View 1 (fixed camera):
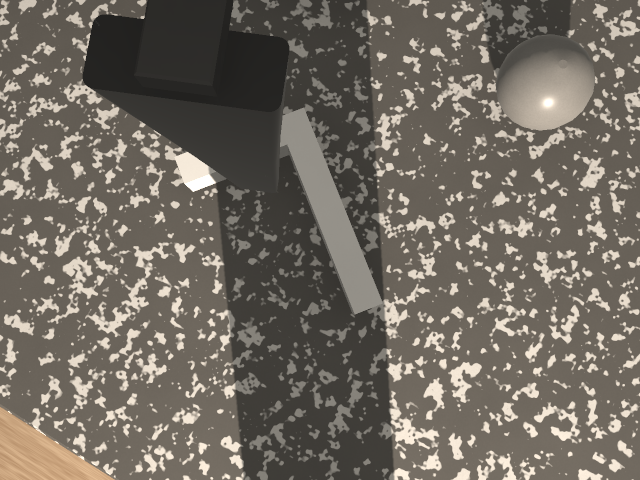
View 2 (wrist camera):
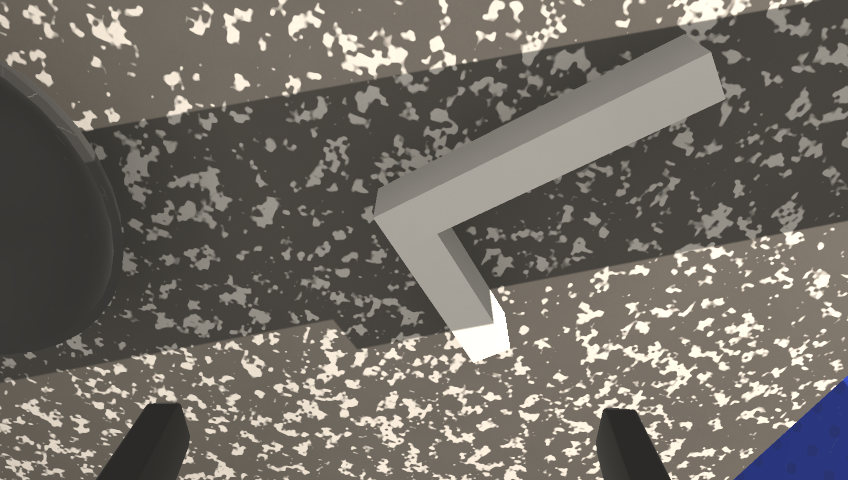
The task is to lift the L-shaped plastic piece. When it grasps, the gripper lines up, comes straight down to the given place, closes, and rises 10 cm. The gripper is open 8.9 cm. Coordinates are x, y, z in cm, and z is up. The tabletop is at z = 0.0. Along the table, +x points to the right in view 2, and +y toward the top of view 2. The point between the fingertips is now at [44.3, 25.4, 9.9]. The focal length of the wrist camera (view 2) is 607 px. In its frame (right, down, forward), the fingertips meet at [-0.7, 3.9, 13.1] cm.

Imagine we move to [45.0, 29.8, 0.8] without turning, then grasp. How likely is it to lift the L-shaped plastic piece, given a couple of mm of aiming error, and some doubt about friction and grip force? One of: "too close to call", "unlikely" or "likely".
unlikely

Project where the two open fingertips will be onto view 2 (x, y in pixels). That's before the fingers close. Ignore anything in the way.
[283, 88] and [576, 90]

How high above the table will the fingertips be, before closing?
0.8 cm

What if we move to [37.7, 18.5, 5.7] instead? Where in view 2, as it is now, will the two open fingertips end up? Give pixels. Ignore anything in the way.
[77, 463] and [341, 467]

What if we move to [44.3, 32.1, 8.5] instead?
[133, 98] and [639, 102]

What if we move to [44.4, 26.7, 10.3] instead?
[170, 392] and [618, 398]

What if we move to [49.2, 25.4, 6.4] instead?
[418, 318] and [756, 322]
